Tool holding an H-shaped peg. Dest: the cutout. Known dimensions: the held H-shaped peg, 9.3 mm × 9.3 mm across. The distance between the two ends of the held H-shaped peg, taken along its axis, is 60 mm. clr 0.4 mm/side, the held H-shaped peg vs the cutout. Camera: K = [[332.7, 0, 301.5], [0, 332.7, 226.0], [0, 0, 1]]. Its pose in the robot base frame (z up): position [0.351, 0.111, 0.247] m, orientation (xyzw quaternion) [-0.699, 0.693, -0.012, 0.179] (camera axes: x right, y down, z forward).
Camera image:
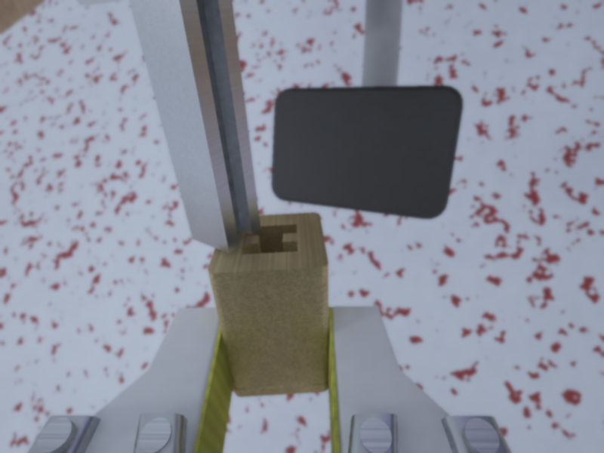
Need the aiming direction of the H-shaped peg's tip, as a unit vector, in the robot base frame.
[-0.66, 0.11, -0.75]
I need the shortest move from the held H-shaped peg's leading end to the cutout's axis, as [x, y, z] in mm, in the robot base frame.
[-0.3, -8.5, -0.8]
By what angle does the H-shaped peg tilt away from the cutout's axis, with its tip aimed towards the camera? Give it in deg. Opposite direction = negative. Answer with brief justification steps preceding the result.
Tip at (227, 233)
30 mm back along its center line: (194, 62)
If it were straight, that would be at (197, 61)
The difference has a component of 1.2 px towards the camera
At about 0.55 px/mm, that's 1.2 / 0.55 = 2.2 mm
Its back end leans asin(2.2 / 30) = 4° that way, so its tip points away from the camera
Answer: -4
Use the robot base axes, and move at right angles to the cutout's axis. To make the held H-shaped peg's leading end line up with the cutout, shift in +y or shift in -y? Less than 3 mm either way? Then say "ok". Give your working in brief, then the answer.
Move right ≈ 8.0 mm, along [0.21, -0.92, -0.34]
Move away from the camera ≈ -3.1 mm, along [0.67, 0.39, -0.63]
y: 8.0 × -0.92 + -3.1 × 0.39 = -8.6 mm
Answer: -y
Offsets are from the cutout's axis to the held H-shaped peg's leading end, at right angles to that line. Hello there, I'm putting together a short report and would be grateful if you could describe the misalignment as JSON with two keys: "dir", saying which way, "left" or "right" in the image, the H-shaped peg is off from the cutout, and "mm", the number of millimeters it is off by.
{"dir": "left", "mm": 8.0}
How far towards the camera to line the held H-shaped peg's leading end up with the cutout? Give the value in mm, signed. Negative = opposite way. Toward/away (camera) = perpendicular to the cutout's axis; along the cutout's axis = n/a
3.1
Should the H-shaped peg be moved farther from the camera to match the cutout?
No
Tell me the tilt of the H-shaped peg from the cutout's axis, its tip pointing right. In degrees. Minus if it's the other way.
1
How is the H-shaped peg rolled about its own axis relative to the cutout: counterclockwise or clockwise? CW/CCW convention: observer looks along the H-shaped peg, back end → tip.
clockwise
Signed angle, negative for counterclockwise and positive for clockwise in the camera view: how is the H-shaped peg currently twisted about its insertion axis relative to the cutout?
33°
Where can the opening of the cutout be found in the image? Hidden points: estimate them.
(270, 238)
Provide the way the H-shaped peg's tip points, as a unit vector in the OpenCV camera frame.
[0.04, 0.83, 0.55]
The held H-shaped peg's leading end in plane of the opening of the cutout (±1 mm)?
yes
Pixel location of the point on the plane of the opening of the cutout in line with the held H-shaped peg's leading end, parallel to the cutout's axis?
(227, 236)
